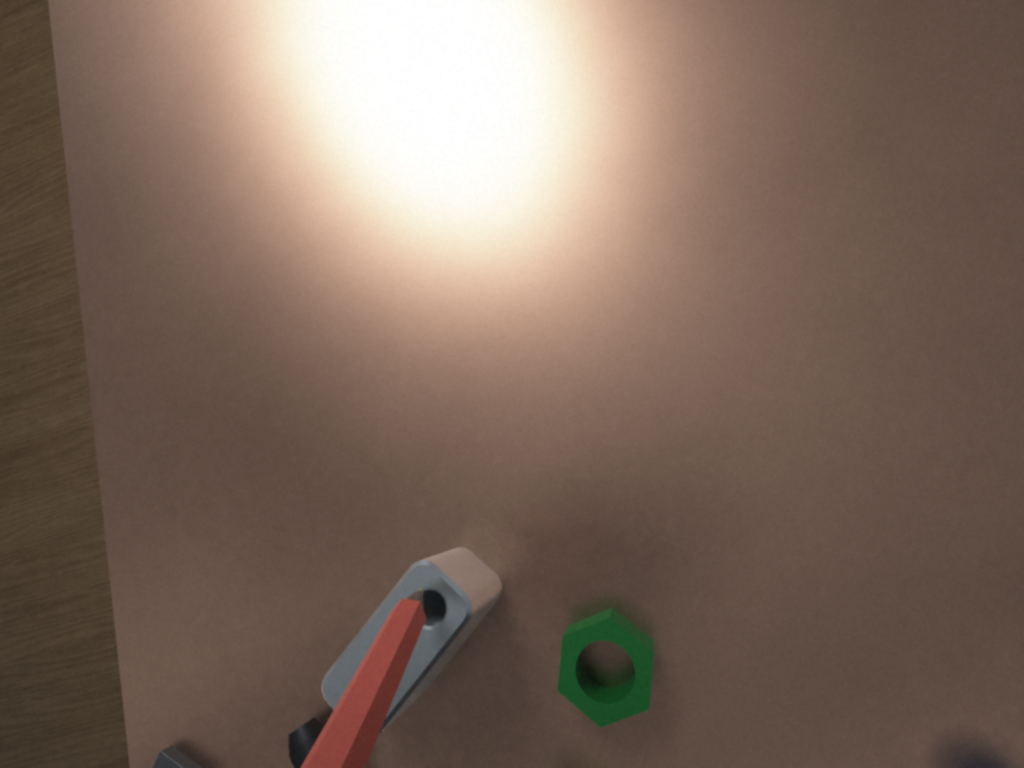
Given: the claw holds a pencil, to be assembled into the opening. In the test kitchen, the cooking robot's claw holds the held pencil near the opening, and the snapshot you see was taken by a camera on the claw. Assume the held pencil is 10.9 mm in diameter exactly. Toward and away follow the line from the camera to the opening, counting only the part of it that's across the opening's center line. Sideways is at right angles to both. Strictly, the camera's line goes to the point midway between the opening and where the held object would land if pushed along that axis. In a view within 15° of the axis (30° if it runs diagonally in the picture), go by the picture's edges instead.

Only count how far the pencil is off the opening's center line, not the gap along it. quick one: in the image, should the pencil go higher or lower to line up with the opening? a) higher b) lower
b
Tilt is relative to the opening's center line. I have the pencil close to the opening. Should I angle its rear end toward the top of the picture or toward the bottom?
Top
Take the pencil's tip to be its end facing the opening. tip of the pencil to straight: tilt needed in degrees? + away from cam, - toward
-6°
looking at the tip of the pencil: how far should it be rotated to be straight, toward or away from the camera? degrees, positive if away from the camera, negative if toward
-6°
